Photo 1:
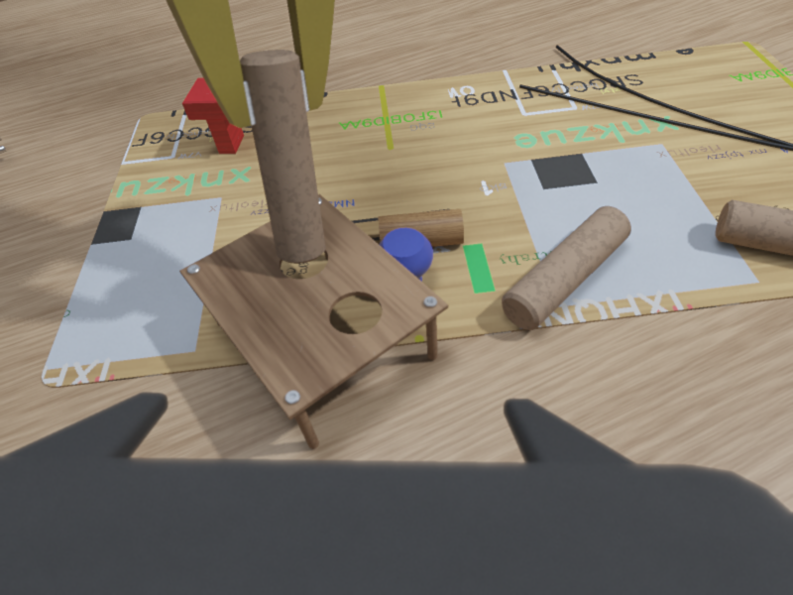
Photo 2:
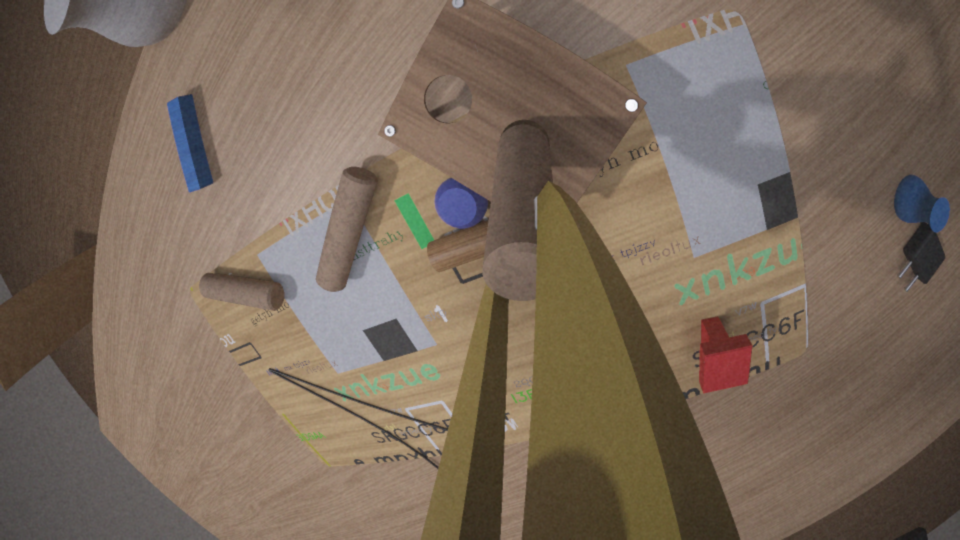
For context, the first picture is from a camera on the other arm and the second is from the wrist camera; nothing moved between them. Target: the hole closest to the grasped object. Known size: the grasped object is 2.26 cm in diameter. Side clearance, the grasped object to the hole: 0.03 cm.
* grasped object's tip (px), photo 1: (301, 253)
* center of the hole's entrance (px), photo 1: (303, 260)
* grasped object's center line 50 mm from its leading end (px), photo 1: (283, 147)
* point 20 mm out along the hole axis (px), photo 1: (294, 229)
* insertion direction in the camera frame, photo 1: [0.07, 0.63, 0.77]
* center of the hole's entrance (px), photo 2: (524, 144)
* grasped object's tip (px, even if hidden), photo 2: (523, 145)
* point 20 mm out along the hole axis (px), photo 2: (520, 151)
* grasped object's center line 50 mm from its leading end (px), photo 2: (523, 206)
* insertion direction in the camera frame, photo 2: [0.19, -0.44, 0.88]
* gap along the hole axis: 4.8 mm
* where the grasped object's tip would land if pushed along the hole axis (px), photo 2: (524, 144)
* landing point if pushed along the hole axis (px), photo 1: (303, 260)
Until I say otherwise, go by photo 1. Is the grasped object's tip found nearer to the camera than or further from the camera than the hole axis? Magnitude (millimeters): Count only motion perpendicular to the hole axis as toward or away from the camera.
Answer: 0.0 mm
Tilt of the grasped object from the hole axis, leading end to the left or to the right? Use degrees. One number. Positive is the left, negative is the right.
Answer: 6
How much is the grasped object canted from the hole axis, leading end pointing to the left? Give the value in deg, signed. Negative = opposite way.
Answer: 6
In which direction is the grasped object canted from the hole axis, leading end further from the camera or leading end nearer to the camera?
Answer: nearer
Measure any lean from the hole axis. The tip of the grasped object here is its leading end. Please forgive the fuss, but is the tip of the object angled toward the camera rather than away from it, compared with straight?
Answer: Yes
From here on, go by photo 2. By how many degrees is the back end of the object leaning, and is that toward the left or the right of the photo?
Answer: 5°, toward the right.
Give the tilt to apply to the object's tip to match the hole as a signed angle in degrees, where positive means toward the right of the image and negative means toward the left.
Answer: +5°
